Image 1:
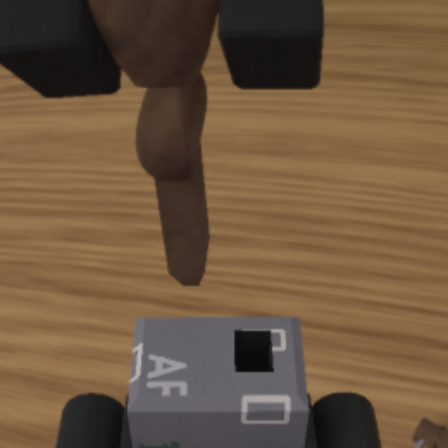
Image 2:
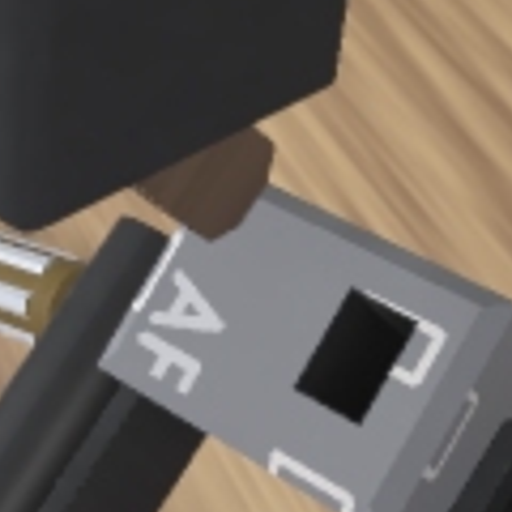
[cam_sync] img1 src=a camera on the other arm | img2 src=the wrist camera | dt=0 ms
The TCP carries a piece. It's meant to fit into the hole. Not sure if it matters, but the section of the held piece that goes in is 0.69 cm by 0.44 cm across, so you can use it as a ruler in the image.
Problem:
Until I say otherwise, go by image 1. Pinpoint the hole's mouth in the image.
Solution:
(253, 350)
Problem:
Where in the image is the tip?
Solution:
(192, 277)
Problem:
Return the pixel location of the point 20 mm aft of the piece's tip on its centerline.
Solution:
(176, 143)
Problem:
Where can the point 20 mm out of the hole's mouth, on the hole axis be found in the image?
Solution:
(259, 230)
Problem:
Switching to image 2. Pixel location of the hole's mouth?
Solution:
(355, 355)
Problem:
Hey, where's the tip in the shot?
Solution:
(240, 199)
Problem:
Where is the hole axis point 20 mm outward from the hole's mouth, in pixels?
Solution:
(249, 266)
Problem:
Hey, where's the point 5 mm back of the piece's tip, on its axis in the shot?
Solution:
(206, 170)
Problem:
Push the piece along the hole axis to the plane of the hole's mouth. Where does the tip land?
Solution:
(286, 241)
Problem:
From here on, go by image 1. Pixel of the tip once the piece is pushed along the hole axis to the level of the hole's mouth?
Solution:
(194, 326)
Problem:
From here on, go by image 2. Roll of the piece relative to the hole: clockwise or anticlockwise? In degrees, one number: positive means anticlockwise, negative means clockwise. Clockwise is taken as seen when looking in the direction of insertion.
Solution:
-5
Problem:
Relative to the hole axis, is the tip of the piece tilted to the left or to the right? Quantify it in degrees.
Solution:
3° right
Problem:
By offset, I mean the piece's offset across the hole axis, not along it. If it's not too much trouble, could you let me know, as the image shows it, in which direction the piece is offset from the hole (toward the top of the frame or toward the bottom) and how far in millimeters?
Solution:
Toward the top of the frame, 8.2 mm
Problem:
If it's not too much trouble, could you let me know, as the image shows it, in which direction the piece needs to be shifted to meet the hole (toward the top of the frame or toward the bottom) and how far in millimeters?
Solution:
Toward the bottom of the frame, 8.2 mm
